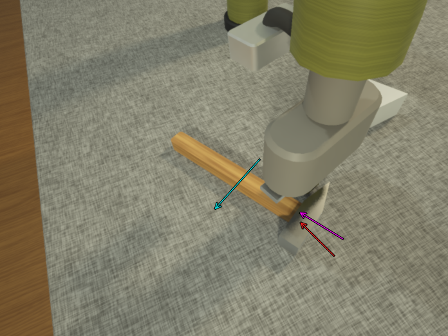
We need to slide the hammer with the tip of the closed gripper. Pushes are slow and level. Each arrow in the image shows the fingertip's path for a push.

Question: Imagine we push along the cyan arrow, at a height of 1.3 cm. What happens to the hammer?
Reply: It slides, and turns counterclockwise by about 45° (seen from above).
